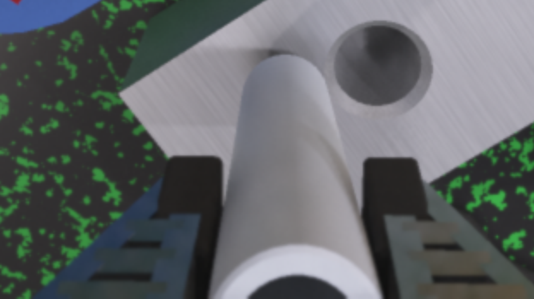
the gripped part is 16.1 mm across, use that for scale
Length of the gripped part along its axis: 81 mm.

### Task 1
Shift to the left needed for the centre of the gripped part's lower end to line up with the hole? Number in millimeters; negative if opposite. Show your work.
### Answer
Tip at [285, 98], hole at [378, 70]
Gap along the axis ≈ 7.4 mm
Pushed straight in, it lands at [285, 78]
Its miss has a component of 93.3 px to the left
Scale that way ≈ 5.14 px/mm
Offset = 93.3 / 5.14 = 18.2 mm
So: -18.2
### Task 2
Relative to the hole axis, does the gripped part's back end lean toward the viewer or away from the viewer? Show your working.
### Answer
If it were straight, the gripped part would be seen about 30° from end-on
It's seen about 14° from end-on
Its back end leans 30 - 14 = 16° toward the viewer, so its tip points away from the viewer
So: toward
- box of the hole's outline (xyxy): [334, 29, 422, 110]
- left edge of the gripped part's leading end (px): [241, 102]
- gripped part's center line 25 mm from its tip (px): [287, 140]
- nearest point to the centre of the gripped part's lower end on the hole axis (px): [382, 90]
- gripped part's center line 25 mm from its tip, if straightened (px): [282, 182]
